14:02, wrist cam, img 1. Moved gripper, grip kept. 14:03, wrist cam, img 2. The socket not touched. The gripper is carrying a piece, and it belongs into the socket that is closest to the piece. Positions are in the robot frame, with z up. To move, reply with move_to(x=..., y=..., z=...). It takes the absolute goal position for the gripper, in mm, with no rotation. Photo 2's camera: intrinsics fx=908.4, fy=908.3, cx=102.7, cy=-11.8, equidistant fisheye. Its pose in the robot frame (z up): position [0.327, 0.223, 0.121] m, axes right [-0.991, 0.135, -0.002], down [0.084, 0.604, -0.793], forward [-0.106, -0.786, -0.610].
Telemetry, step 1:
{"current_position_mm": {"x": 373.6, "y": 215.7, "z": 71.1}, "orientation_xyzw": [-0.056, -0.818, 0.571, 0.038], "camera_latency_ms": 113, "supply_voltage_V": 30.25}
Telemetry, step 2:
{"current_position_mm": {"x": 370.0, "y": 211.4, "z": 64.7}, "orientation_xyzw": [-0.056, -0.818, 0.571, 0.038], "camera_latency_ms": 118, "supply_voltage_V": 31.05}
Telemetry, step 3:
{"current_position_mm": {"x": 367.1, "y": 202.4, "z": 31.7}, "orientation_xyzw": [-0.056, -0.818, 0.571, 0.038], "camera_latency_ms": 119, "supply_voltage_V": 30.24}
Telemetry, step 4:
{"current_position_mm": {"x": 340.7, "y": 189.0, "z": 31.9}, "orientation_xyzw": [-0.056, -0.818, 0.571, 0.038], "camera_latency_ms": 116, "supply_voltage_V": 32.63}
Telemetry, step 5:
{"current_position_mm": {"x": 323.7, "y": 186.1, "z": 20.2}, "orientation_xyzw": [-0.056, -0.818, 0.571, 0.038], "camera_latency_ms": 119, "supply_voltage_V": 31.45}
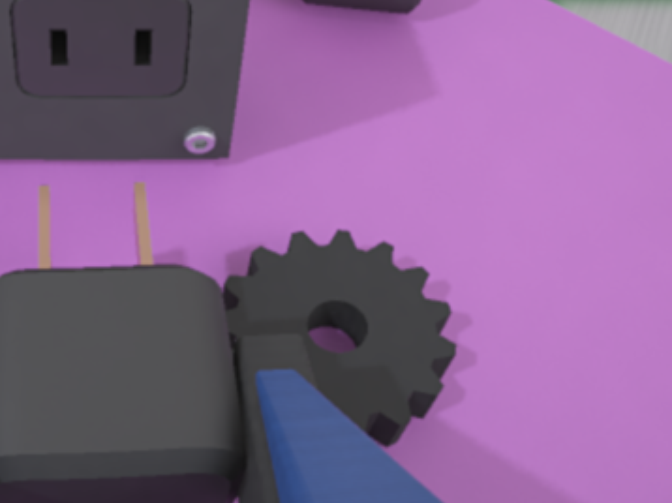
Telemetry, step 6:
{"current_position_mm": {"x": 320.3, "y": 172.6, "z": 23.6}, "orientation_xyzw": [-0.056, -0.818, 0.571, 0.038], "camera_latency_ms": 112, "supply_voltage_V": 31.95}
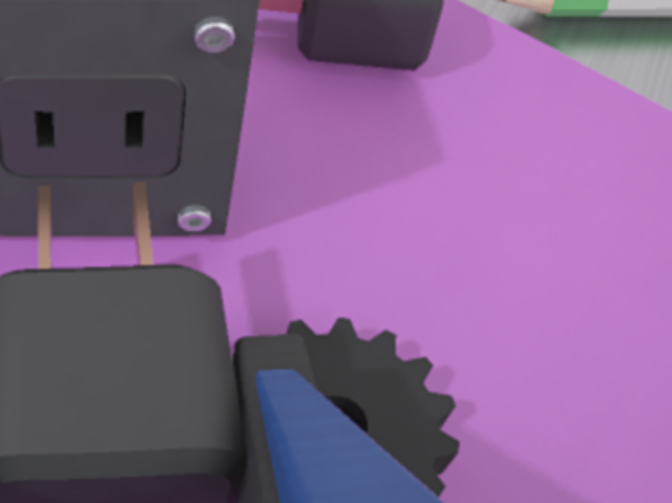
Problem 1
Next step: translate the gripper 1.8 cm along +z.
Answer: move_to(x=320.3, y=172.6, z=41.6)

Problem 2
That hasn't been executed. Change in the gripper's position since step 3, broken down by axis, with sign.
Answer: {"x": -46.8, "y": -29.8, "z": -8.1}

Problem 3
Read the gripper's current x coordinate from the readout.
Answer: 320.3

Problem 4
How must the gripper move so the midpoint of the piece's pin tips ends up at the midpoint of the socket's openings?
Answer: move_to(x=319.3, y=162.4, z=26.1)
